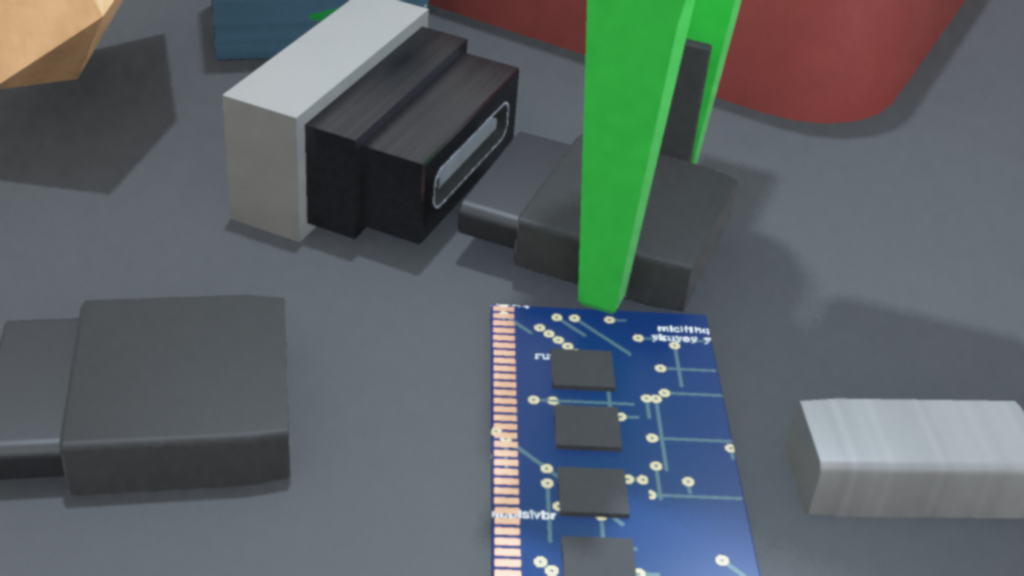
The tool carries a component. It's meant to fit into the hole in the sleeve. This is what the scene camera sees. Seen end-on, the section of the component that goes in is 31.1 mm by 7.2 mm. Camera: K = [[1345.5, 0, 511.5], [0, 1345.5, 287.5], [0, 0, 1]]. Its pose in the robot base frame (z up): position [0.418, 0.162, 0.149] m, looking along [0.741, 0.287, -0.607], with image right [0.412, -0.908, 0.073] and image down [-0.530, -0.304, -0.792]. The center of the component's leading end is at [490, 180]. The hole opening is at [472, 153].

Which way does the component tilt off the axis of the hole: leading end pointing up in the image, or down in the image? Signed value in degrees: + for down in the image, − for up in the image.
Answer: 1

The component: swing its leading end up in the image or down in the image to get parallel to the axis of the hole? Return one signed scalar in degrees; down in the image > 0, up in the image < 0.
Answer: -1

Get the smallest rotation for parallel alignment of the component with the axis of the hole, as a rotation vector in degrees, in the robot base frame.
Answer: [0, 0, -2]

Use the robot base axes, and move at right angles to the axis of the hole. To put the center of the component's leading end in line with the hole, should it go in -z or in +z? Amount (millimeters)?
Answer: 4.6 mm +z

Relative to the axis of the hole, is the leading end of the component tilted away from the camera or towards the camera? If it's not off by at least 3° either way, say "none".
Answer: none

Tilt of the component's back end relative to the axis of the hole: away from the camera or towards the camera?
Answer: Away

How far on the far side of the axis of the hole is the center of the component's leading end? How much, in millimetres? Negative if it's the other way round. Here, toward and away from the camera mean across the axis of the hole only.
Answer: 2.4

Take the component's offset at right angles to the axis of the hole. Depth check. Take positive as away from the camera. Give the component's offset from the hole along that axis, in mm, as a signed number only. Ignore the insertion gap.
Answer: +2.4

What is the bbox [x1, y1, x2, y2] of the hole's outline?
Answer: [434, 105, 507, 205]

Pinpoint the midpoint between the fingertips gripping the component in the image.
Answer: [639, 239]

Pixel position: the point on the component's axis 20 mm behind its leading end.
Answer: [588, 208]

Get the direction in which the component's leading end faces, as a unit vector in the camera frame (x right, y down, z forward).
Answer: [-0.92, -0.28, 0.26]

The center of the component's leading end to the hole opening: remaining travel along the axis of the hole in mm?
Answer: 4.2 mm

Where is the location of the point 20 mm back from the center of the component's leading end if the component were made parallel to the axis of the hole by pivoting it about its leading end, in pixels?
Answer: [587, 210]

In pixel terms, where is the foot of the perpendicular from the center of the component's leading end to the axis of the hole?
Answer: [492, 159]

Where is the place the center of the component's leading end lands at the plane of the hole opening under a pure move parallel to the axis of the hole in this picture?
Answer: [470, 174]
